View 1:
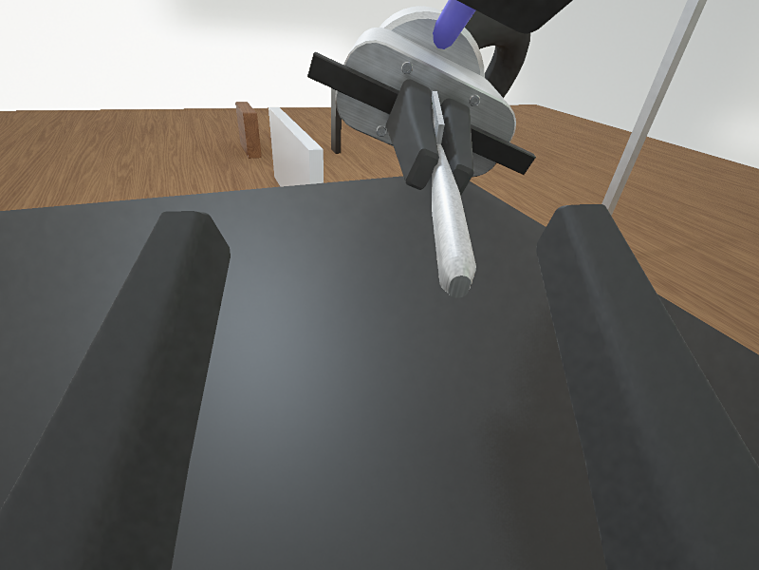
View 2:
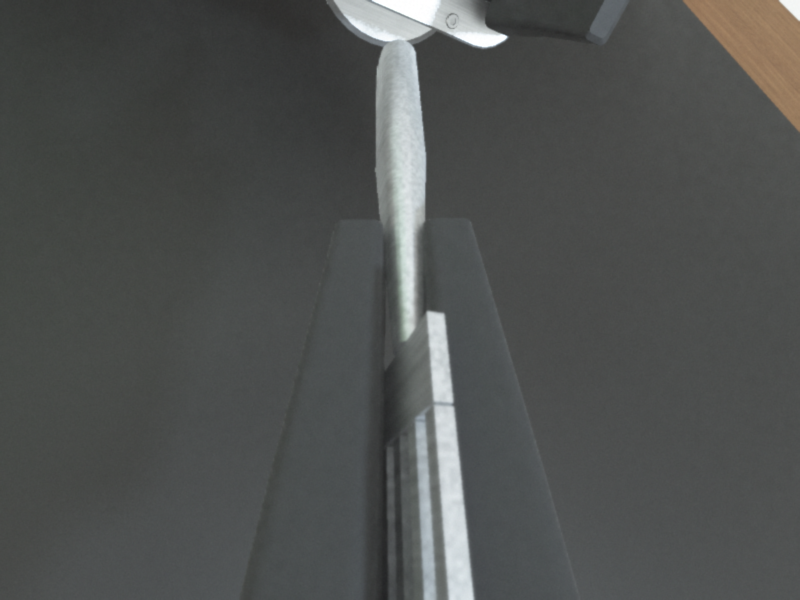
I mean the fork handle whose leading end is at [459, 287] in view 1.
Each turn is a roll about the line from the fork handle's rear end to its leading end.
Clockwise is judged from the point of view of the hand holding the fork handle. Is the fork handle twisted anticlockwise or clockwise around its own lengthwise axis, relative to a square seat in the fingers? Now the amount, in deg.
clockwise, 19°

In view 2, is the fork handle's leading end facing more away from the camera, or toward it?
away
